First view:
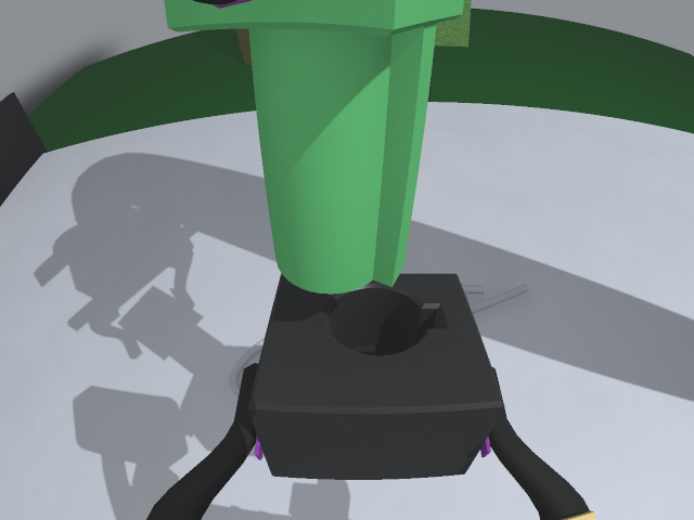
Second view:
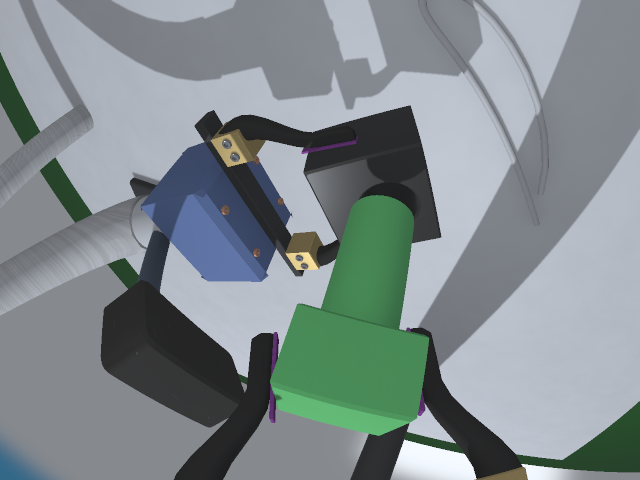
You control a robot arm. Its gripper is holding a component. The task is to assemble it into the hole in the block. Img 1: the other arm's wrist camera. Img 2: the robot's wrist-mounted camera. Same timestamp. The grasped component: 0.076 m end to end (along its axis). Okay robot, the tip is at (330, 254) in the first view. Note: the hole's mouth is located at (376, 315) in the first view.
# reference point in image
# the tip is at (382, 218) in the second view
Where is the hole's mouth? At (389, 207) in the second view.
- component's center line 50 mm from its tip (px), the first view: (328, 27)
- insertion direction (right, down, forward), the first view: [-0.01, 0.84, 0.55]
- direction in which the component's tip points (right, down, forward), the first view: [-0.02, 0.72, 0.69]
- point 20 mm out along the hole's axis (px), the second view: (391, 239)
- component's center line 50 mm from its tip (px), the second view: (355, 336)
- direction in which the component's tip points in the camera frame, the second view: [0.26, -0.75, 0.61]
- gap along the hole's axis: 19.5 mm
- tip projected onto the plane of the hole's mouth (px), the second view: (380, 187)
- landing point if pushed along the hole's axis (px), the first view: (331, 317)
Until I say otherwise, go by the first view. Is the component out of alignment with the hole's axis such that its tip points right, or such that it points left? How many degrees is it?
left, 1°
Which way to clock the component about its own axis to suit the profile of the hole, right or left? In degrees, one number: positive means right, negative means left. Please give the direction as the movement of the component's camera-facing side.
27
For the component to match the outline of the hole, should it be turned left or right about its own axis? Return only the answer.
right
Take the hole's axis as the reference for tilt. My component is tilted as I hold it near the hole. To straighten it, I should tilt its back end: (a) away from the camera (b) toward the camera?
a
